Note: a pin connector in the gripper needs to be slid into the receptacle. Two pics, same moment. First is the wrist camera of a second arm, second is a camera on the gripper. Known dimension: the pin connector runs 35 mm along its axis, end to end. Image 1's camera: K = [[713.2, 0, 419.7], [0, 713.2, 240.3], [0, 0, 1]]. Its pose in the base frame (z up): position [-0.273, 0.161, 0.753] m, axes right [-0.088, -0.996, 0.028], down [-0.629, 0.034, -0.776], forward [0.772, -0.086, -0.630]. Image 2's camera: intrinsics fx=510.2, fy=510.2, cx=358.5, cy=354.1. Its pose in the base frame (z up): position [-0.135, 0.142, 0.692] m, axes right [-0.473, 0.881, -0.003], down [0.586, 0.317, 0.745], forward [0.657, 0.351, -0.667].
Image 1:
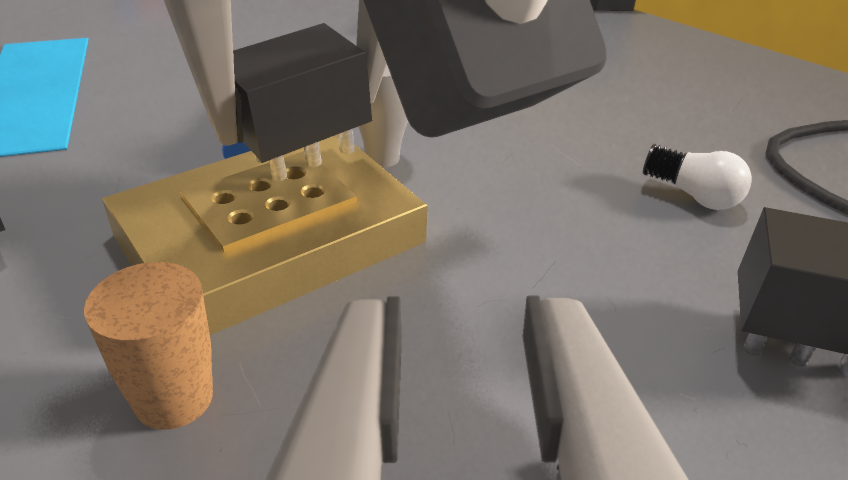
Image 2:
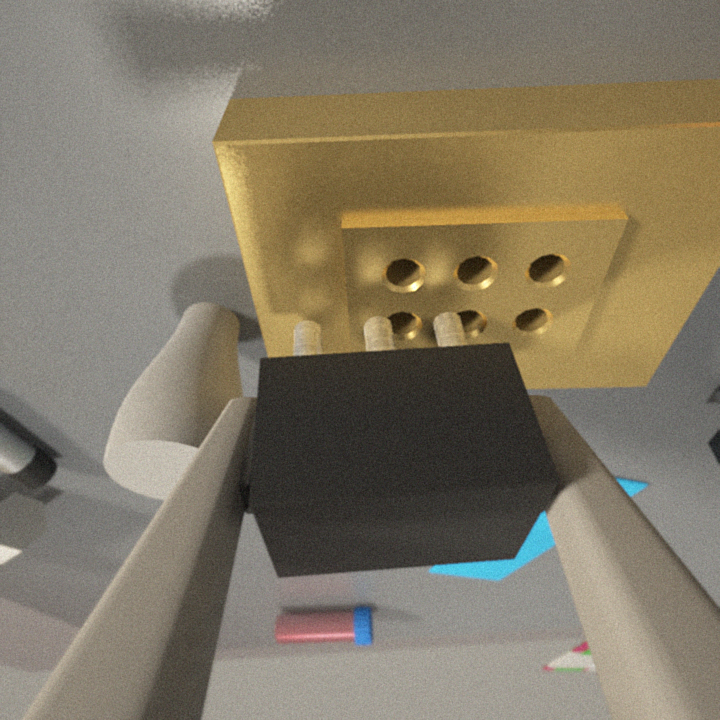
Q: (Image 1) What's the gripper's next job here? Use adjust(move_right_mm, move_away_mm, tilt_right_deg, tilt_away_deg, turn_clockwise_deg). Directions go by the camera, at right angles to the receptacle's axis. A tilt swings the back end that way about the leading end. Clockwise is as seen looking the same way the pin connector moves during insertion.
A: adjust(-12.5, -13.1, 4, 2, -1)
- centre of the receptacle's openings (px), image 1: (268, 193)
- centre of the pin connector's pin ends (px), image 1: (305, 154)
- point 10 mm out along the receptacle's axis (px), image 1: (265, 166)
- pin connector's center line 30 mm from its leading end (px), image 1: (290, 68)
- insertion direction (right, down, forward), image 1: [-0.03, 0.78, 0.63]
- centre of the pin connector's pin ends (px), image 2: (377, 349)
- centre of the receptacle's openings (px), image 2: (471, 300)
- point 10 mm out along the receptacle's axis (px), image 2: (479, 341)
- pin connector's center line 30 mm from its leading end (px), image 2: (397, 505)
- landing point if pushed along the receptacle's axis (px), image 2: (376, 330)
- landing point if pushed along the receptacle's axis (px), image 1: (306, 167)
